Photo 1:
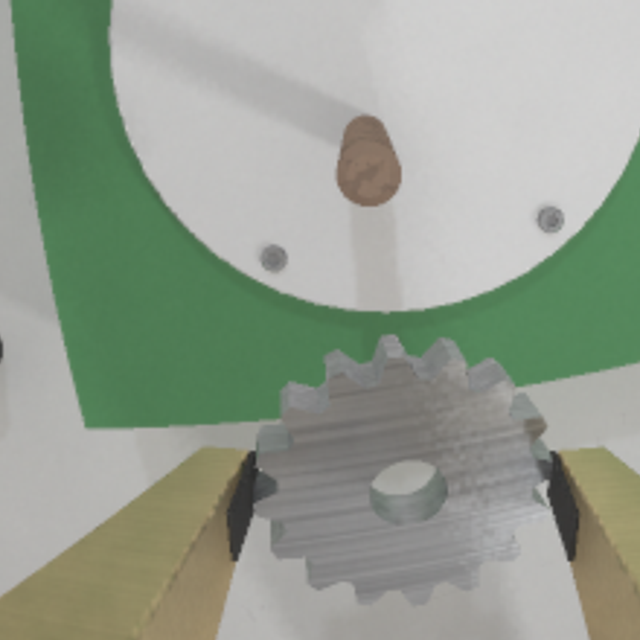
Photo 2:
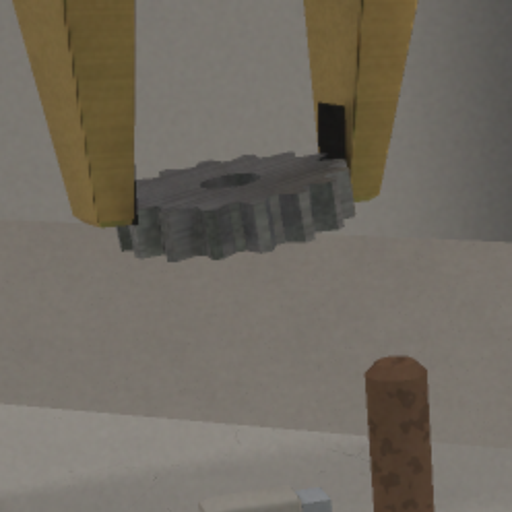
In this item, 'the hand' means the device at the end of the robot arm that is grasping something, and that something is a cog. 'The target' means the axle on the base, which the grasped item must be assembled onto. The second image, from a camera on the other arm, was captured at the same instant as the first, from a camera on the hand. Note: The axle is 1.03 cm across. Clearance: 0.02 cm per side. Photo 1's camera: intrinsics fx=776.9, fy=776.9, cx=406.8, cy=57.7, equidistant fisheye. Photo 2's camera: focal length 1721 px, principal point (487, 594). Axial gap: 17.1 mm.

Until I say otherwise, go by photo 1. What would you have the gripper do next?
Tilt the cog's back end 5 degrees to the left, pivoting on its leading end. Move the cog 40.6 mm toward the viewer. Then slide it straight on.

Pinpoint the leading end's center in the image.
(400, 465)

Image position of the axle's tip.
(369, 176)

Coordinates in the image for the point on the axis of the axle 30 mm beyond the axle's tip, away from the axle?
(372, 214)

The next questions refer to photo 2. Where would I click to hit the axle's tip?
(395, 361)

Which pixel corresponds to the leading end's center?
(238, 227)

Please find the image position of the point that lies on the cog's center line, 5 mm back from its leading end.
(233, 199)

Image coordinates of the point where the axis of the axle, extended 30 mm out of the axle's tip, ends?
(384, 176)

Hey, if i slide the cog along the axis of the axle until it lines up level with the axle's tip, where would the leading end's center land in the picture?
(246, 322)

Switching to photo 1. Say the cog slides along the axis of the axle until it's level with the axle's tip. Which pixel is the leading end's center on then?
(394, 415)

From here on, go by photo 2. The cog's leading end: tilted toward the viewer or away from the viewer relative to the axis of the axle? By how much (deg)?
Away, 2 degrees

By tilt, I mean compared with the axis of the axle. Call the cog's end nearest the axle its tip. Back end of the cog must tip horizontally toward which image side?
Right

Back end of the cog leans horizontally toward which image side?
Left
